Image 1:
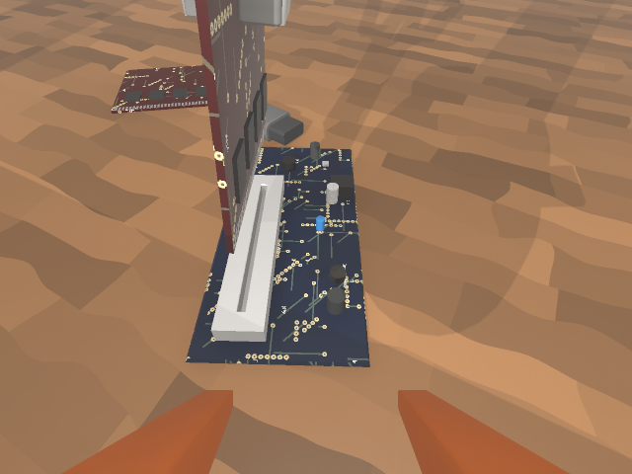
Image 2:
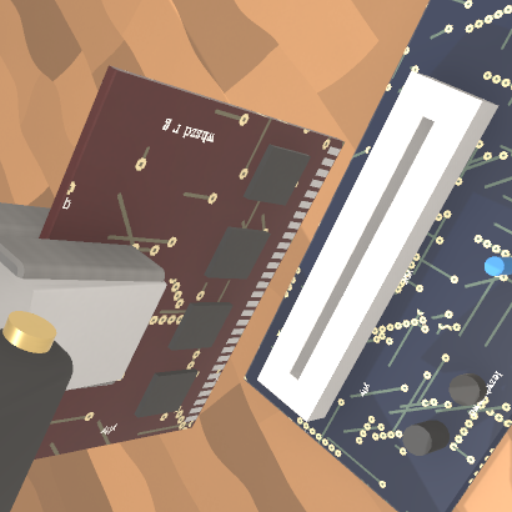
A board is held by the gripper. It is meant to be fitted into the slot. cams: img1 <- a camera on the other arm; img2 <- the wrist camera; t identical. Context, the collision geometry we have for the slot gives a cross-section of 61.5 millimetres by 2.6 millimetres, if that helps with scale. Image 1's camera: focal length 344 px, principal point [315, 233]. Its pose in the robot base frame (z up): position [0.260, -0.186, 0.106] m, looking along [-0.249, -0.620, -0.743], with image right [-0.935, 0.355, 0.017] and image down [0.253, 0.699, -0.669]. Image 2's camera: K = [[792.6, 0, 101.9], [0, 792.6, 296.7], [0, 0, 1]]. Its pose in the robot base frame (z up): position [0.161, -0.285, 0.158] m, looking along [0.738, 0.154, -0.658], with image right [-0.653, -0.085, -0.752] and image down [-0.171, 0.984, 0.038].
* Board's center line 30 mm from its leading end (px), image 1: [245, 72]
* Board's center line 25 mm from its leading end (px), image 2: [176, 292]
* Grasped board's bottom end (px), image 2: [260, 293]
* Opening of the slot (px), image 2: [355, 257]
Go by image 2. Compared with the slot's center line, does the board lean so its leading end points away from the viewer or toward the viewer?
Away
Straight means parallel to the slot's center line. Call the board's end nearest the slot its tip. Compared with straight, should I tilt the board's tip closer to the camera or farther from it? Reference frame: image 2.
Closer to the camera.
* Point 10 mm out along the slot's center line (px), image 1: [251, 219]
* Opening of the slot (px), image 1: [254, 237]
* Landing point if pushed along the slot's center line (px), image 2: [356, 287]
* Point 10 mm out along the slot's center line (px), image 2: [328, 257]
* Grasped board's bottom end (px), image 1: [250, 179]
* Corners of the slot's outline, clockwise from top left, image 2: [422, 116], [433, 121], [297, 379], [289, 372]
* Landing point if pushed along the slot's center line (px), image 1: [261, 249]
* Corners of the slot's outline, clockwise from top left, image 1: [261, 184], [267, 184], [245, 311], [236, 311]
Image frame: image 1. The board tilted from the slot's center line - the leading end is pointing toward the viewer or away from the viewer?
Toward
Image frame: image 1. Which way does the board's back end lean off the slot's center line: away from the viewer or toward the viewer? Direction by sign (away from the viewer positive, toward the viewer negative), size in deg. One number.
4
